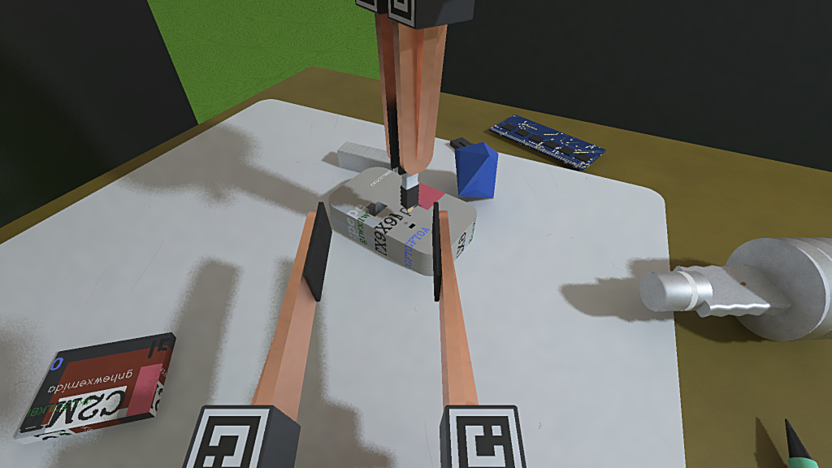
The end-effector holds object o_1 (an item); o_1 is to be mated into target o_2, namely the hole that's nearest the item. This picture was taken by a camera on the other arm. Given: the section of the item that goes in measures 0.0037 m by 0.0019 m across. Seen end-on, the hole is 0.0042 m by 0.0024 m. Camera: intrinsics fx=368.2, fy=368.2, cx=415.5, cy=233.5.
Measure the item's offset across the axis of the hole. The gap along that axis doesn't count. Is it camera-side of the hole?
No.
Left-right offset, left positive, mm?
1.5 mm
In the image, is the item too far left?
Yes
